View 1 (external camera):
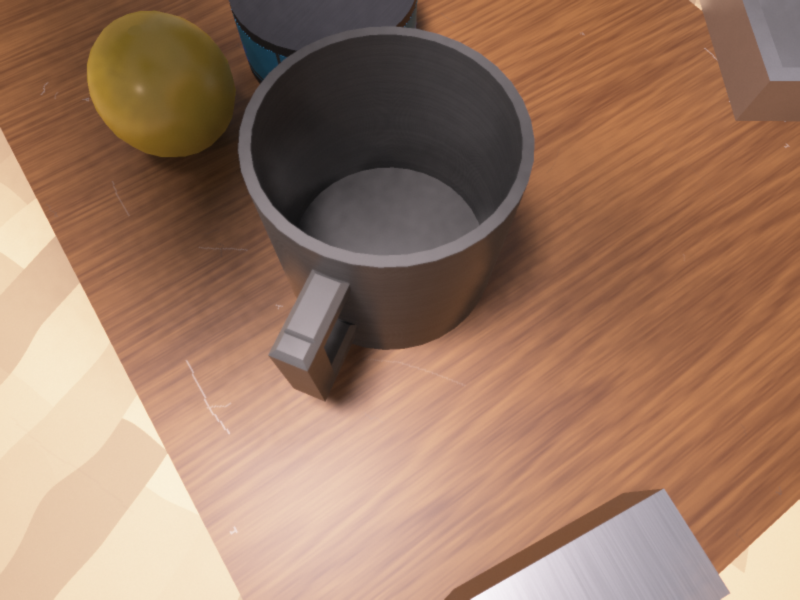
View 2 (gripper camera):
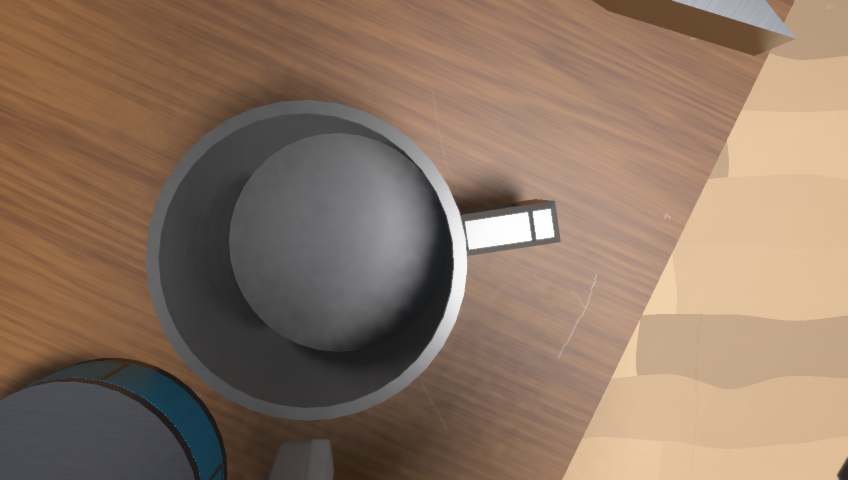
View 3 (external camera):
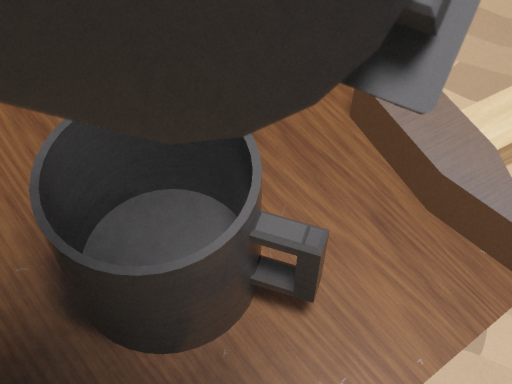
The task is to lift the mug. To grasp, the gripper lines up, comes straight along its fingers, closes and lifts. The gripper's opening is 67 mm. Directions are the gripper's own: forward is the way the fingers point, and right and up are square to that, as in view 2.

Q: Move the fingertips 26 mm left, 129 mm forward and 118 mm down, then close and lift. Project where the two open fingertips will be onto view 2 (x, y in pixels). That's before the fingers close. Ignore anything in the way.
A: [323, 344] and [507, 346]

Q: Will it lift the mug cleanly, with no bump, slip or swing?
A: No

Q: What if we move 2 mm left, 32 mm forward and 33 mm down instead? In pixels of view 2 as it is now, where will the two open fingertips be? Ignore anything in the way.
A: [353, 416] and [703, 419]
